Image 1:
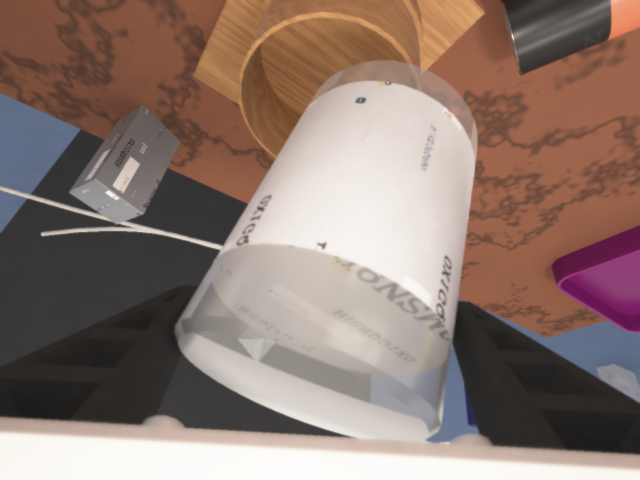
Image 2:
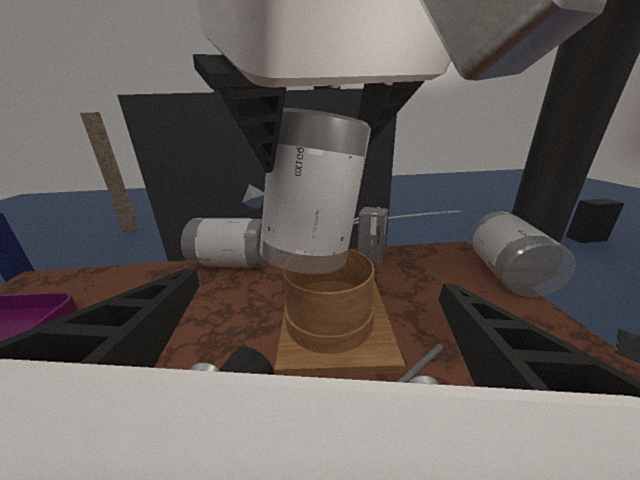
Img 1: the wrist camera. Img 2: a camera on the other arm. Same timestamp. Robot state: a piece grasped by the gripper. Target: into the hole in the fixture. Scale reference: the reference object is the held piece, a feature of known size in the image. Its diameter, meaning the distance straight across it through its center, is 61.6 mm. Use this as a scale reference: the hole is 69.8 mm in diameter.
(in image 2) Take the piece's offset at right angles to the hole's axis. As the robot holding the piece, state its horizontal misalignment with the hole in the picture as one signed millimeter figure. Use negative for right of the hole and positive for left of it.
+18.8 mm
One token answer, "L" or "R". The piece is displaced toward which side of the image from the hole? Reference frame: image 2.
L
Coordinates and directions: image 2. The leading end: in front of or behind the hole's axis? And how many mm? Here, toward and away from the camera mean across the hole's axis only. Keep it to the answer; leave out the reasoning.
In front, 14.0 mm
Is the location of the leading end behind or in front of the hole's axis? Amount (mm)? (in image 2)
In front, 14.0 mm
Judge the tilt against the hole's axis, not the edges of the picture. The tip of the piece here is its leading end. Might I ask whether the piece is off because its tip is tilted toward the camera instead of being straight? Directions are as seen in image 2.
Yes
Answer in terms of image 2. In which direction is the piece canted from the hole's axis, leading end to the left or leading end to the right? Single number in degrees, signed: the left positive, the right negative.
10.1
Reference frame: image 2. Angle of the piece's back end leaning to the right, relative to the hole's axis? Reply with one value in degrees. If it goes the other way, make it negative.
10.1
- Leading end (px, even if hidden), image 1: (387, 141)
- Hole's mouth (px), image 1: (328, 111)
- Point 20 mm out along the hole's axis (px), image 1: (322, 144)
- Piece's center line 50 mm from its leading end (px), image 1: (349, 247)
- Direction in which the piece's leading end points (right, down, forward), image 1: [0.31, -0.76, 0.57]
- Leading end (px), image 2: (303, 256)
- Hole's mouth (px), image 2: (328, 266)
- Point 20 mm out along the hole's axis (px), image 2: (327, 243)
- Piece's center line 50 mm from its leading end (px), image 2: (312, 187)
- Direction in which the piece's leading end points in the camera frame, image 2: [-0.14, 0.94, 0.31]
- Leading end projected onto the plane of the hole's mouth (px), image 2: (304, 276)
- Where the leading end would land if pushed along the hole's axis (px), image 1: (388, 113)
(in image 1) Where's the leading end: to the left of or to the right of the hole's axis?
Right
